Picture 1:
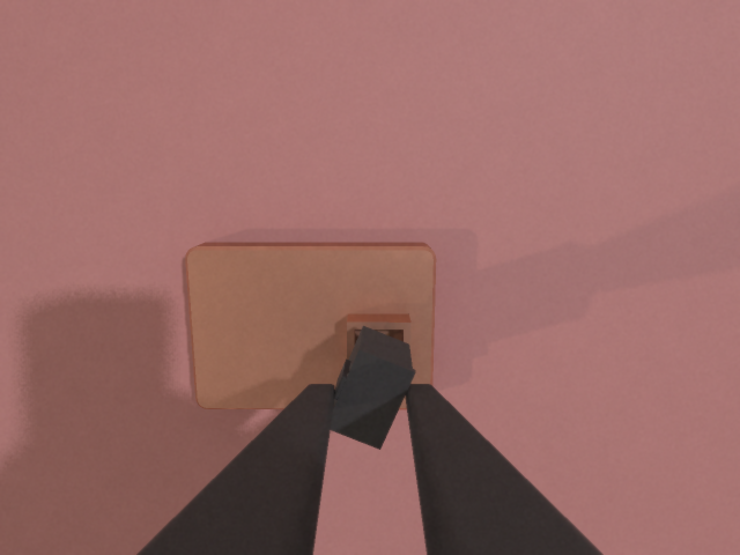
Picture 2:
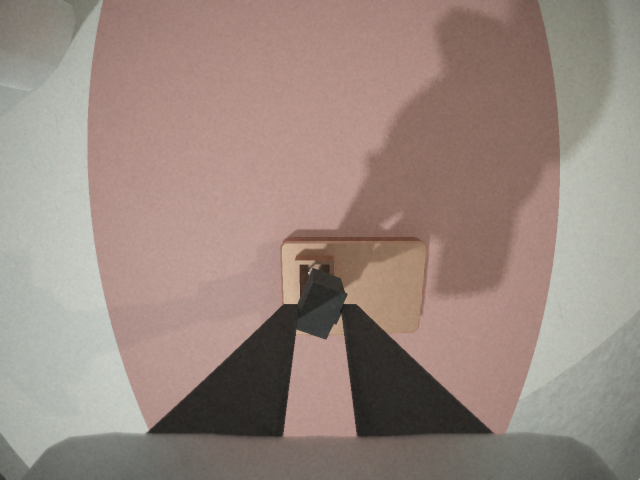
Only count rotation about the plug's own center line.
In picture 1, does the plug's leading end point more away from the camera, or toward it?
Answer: away
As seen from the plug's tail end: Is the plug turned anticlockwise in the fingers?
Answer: no
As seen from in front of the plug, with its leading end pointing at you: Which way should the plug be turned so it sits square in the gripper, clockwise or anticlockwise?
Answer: clockwise
